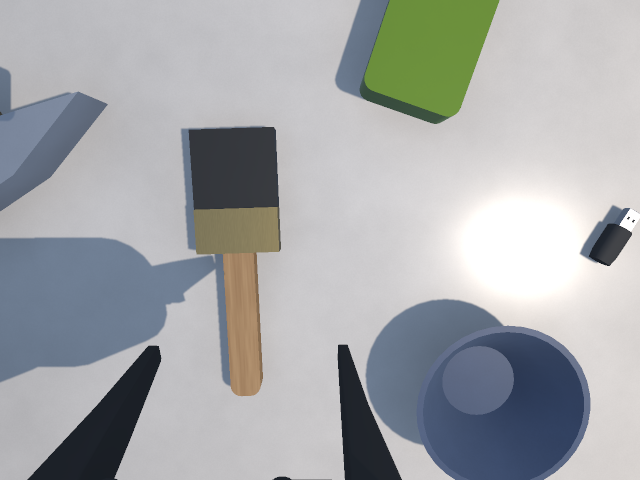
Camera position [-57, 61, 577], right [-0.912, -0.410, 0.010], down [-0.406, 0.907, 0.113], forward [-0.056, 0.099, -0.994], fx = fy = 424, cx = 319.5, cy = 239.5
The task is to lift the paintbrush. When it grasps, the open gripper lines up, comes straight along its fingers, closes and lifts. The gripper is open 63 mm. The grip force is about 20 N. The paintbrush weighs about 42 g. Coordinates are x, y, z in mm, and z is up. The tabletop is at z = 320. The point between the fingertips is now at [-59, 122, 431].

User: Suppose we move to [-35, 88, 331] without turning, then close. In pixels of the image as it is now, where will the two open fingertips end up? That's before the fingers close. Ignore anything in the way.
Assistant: [205, 218] and [314, 218]

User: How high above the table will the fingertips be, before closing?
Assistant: 11 mm

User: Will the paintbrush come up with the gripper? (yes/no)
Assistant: no
